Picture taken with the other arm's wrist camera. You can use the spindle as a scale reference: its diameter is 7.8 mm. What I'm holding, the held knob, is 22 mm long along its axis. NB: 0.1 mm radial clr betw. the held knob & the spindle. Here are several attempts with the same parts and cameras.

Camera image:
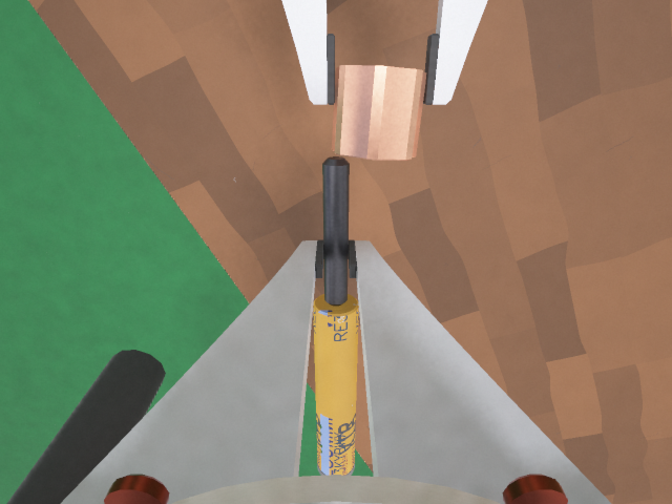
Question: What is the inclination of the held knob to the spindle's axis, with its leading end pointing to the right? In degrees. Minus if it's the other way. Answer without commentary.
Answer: -3

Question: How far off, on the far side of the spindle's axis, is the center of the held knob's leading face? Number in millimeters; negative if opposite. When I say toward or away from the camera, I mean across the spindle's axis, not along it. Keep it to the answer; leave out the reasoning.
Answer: 0.6

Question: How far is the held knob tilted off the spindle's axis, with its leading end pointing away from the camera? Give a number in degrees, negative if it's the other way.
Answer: -3

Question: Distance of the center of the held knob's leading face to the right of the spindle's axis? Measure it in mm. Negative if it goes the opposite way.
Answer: 10.6
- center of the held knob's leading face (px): [373, 154]
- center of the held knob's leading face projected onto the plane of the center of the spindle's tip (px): [373, 158]

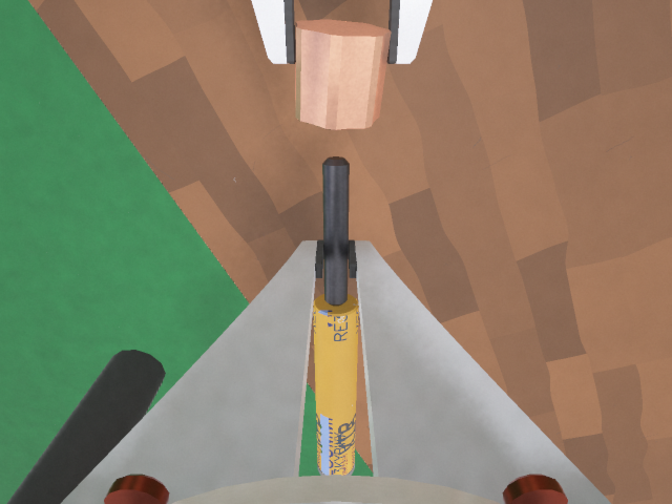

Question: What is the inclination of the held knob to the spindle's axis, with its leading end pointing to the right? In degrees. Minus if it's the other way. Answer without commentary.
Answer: -4

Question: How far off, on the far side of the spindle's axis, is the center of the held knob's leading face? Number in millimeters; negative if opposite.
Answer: 4.3

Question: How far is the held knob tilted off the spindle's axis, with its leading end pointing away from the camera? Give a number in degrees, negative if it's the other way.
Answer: 14

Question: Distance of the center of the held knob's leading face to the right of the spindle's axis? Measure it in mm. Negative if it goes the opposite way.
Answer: 0.1
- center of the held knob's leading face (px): [336, 115]
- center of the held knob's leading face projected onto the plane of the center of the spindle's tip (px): [336, 155]

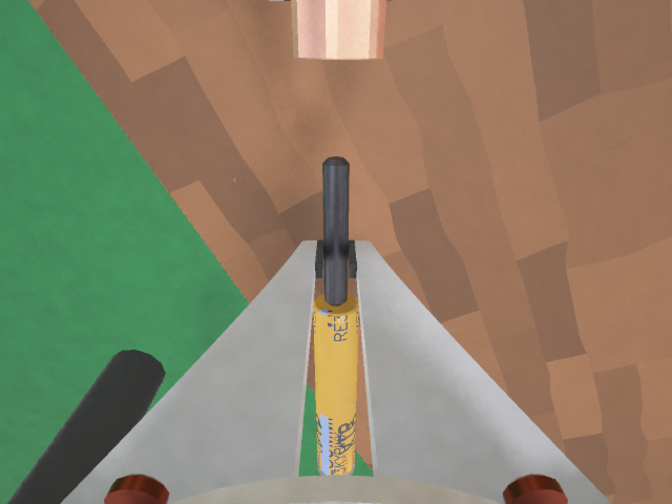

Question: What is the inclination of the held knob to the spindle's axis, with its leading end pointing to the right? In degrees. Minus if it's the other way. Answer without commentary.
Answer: -1

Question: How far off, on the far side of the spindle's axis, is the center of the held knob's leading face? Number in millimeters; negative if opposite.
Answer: 3.3

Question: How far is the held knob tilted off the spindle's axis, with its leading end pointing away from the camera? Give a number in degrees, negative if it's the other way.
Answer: 4

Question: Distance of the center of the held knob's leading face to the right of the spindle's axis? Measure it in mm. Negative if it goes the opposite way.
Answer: 0.3
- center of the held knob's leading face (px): [337, 58]
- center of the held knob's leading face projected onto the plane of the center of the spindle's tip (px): [337, 156]

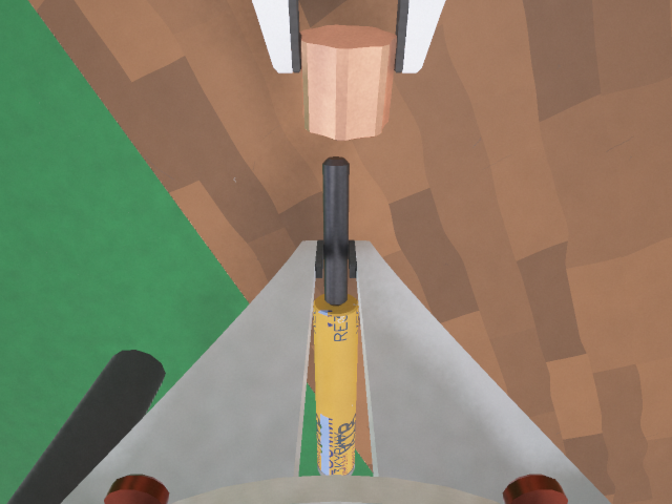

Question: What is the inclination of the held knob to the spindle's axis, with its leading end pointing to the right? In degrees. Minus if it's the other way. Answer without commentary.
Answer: -1

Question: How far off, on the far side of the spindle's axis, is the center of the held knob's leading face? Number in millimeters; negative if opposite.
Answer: 2.9

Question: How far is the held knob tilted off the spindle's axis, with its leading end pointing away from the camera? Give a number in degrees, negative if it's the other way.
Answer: 17

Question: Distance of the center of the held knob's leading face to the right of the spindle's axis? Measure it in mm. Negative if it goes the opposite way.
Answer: 2.5
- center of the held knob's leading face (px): [344, 122]
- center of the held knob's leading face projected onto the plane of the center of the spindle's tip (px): [344, 156]

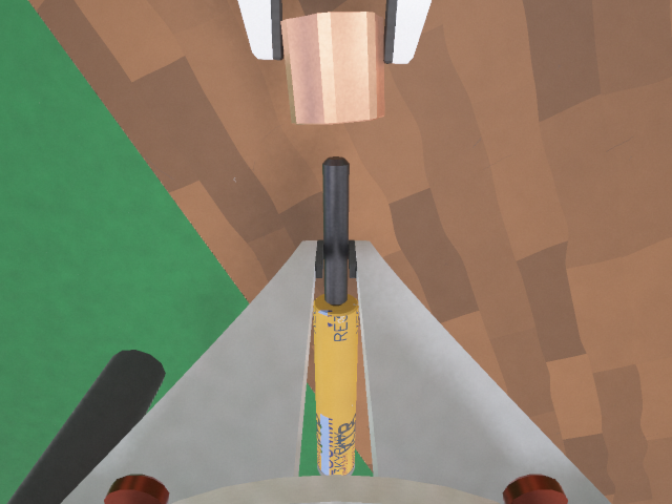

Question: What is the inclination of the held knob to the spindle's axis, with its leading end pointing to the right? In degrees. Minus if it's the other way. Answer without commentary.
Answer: 4

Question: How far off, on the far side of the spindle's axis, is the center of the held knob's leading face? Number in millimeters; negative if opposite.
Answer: -7.9

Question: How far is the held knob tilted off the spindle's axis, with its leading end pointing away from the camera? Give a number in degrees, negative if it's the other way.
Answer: -1

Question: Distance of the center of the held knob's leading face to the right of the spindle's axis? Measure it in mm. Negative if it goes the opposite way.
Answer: 0.2
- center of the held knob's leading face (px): [336, 119]
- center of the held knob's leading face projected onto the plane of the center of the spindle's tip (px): [336, 163]

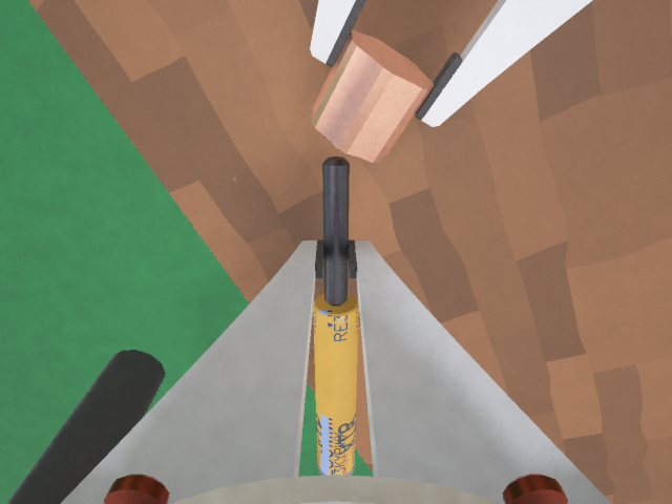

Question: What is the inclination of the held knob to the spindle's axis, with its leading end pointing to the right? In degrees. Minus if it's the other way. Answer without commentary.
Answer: -28

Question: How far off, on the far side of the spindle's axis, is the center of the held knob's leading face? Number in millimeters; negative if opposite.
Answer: -1.2

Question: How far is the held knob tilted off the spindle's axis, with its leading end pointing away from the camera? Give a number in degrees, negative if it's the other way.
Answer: 19

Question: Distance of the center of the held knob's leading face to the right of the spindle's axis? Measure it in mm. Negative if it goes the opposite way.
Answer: 3.6
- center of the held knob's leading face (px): [348, 134]
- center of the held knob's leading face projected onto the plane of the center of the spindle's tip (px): [348, 158]

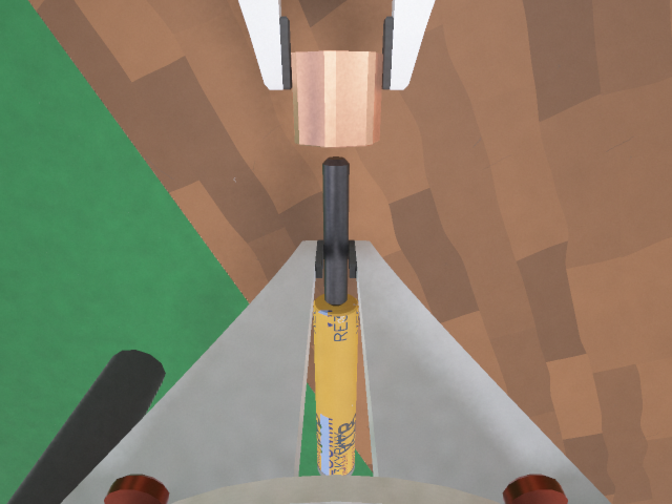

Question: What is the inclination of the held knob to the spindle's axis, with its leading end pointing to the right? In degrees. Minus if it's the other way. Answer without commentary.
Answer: 0

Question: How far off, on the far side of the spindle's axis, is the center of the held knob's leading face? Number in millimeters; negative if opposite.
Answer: 0.0

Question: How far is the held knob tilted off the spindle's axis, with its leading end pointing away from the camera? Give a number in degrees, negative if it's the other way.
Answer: 0

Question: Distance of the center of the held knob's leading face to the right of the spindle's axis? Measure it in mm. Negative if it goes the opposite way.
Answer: 0.0
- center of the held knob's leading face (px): [335, 141]
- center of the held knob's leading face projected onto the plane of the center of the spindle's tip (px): [335, 158]
